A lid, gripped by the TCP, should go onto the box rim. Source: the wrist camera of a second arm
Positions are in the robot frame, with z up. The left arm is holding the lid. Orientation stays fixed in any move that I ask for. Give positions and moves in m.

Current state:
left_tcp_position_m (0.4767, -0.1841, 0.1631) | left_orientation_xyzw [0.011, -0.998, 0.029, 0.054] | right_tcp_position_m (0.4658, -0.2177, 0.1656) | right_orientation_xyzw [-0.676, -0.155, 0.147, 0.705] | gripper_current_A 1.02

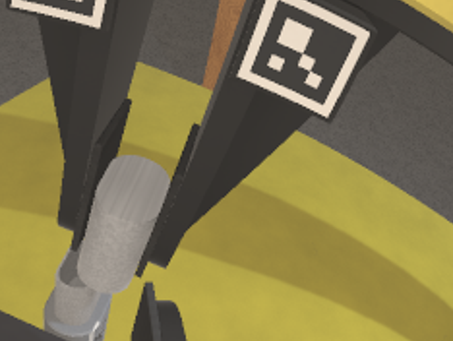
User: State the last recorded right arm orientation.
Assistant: [-0.676, -0.155, 0.147, 0.705]

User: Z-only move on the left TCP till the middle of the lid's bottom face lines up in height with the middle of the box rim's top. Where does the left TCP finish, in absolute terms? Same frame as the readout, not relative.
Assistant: (0.4767, -0.1841, 0.1604)

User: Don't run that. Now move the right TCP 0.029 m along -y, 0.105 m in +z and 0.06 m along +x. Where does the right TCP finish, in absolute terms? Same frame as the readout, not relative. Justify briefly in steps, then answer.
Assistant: Now at (0.4658, -0.2177, 0.1656)
Move by (0.0600, -0.0290, 0.1050)
x: 0.4658 + 0.0600 = 0.5258
y: -0.2177 - 0.0290 = -0.2467
z: 0.1656 + 0.1050 = 0.2706
Answer: (0.5258, -0.2467, 0.2706)
